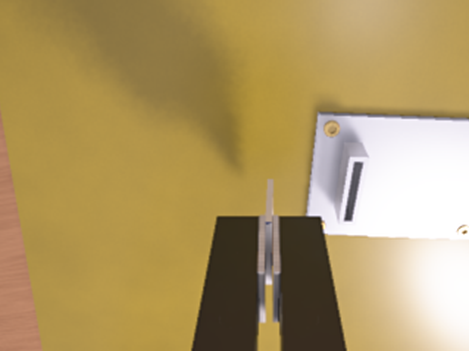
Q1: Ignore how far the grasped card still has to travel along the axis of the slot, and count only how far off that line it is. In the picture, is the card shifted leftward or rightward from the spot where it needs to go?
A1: It's shifted leftward.
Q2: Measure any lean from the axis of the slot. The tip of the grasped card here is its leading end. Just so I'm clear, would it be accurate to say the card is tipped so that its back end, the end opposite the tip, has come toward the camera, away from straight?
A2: Yes
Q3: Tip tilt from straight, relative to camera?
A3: 3° away from the camera.
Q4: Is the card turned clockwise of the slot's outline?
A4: No.
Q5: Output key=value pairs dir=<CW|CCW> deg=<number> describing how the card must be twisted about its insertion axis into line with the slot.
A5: dir=CW deg=2
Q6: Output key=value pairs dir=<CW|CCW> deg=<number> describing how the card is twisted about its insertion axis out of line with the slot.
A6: dir=CCW deg=2
